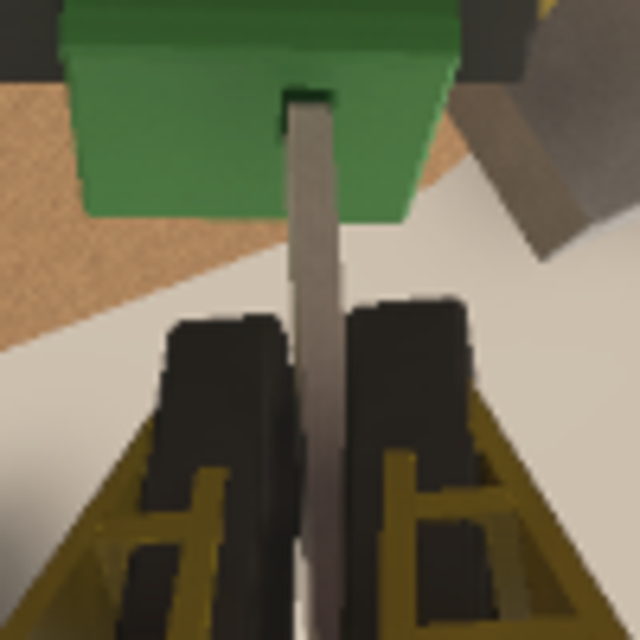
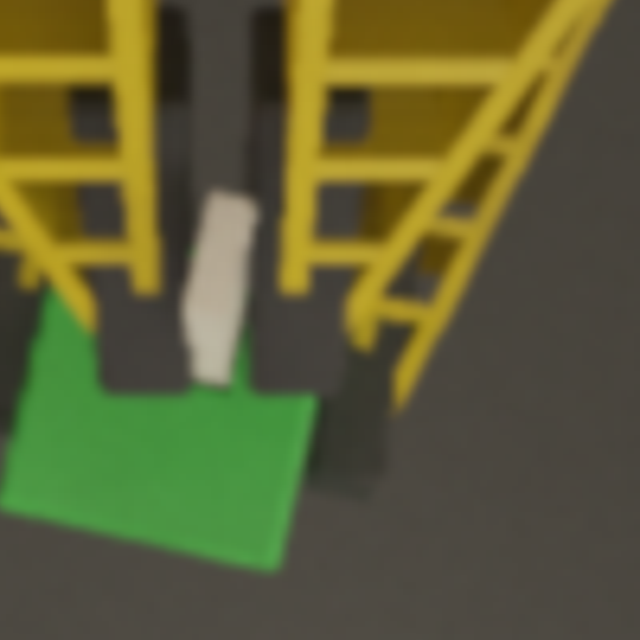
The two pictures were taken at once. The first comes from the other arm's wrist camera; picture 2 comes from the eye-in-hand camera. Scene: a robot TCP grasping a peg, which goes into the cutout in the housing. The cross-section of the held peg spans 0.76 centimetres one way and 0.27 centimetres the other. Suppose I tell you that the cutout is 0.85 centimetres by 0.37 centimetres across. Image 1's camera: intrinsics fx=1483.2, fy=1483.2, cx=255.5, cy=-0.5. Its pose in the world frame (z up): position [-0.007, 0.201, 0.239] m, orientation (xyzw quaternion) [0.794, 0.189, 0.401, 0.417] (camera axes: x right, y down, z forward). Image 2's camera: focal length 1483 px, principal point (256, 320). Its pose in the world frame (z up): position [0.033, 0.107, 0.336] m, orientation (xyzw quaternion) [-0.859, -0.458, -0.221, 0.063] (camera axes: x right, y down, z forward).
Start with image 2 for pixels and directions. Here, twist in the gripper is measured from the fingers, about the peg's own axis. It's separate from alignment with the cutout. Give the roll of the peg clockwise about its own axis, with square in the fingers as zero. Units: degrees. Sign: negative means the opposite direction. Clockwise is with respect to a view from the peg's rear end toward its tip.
13

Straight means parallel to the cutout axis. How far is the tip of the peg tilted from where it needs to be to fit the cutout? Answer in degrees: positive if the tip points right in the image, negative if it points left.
-2°

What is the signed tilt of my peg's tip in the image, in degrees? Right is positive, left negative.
-2°

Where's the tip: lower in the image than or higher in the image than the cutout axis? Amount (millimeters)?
higher, 0.1 mm

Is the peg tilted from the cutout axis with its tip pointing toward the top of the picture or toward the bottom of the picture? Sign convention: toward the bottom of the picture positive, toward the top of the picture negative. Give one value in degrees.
0
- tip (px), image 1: (306, 131)
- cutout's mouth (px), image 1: (306, 117)
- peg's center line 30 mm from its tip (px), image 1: (331, 593)
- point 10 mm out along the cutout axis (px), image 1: (307, 252)
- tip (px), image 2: (219, 340)
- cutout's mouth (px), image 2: (219, 343)
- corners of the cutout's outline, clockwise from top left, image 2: (211, 293), (249, 302), (228, 392), (189, 383)
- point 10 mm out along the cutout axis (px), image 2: (215, 326)
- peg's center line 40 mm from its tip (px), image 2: (219, 257)
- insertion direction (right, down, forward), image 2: [0.01, 0.15, 0.99]
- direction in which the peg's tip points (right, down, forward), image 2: [-0.02, 0.15, 0.99]
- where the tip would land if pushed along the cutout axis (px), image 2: (220, 341)
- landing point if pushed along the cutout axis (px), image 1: (306, 116)

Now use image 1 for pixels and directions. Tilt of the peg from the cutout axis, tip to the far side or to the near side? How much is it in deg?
0°
